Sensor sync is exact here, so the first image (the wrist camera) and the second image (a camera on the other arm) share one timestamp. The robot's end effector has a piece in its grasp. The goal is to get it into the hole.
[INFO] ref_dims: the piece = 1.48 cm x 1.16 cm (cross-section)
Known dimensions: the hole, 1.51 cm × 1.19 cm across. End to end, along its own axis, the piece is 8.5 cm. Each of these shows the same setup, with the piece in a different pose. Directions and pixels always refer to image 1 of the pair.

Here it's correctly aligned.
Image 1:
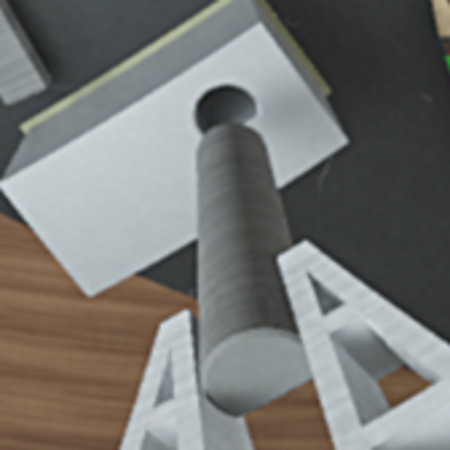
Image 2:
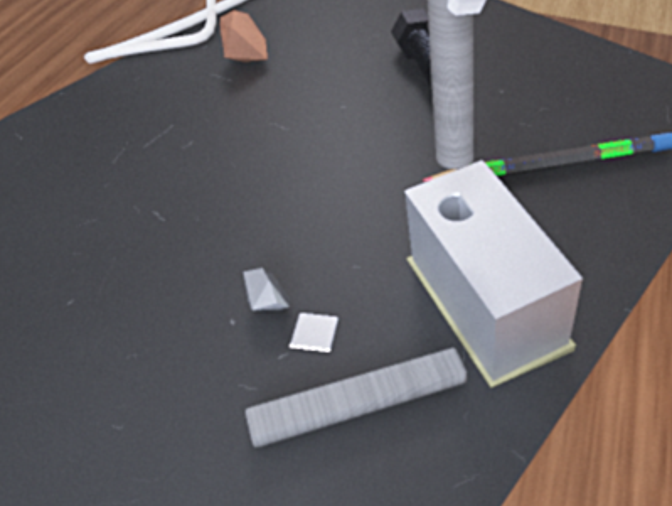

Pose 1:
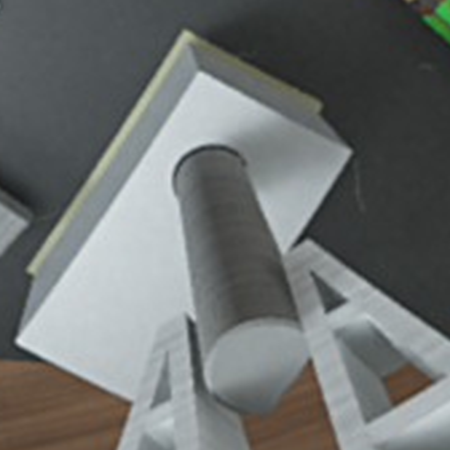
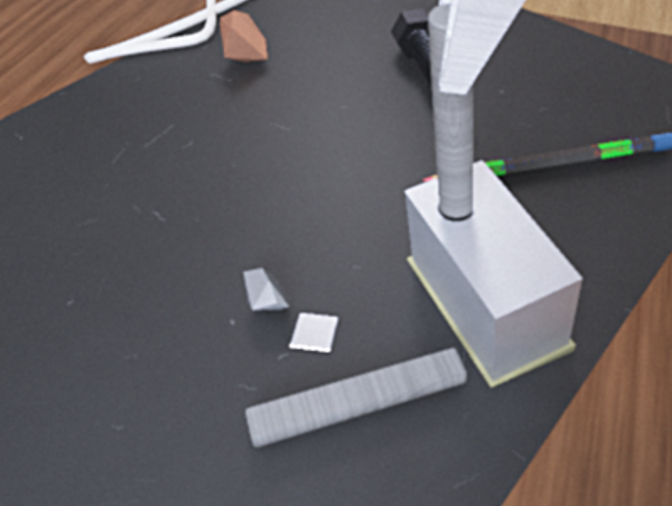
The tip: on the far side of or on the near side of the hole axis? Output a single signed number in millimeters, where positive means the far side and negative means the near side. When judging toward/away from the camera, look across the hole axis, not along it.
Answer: 0

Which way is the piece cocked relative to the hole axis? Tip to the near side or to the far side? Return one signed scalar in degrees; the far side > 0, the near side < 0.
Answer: 0

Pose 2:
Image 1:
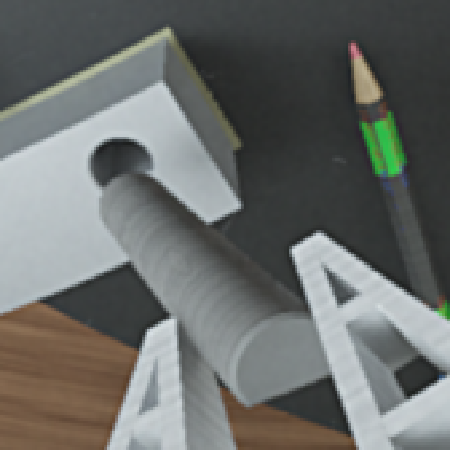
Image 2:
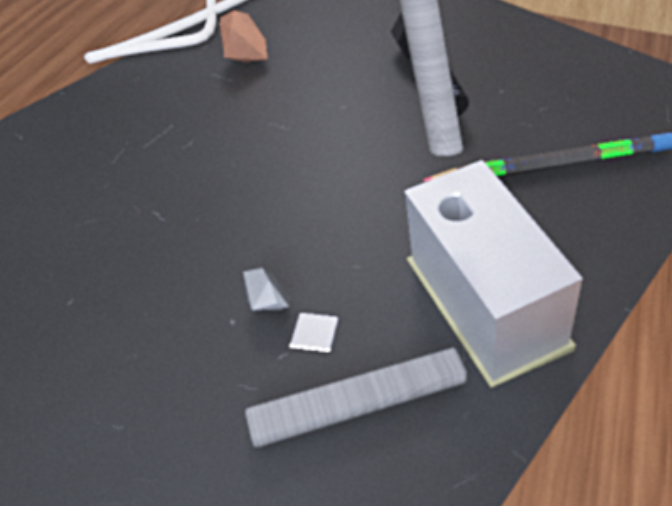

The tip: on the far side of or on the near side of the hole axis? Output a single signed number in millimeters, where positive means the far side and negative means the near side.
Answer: -3

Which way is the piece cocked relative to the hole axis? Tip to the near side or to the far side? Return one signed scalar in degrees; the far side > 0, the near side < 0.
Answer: 11
